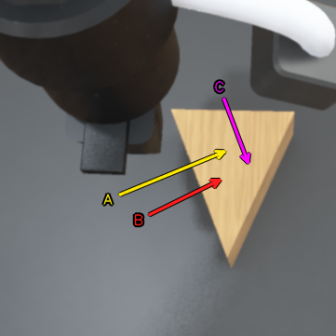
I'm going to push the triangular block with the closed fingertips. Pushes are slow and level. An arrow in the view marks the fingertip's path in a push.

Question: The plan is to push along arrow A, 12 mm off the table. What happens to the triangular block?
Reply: It slides, and turns clockwise by about 25° (seen from above).
